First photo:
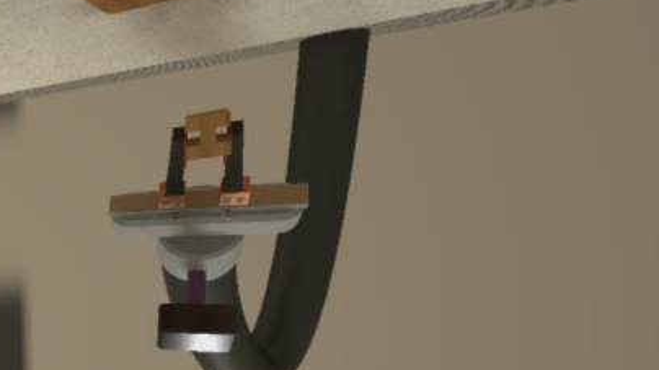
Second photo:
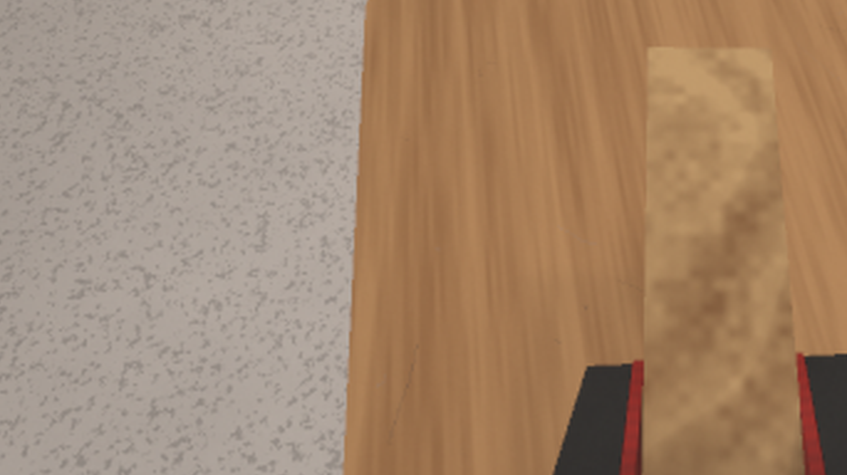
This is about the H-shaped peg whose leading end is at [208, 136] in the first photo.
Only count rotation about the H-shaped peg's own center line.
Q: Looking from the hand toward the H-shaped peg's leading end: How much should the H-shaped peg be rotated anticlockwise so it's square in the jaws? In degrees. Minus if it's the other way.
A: 4

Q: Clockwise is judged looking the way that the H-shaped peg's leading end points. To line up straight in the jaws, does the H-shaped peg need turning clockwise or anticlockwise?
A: anticlockwise

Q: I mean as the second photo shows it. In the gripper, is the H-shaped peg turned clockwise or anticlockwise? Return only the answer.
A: clockwise
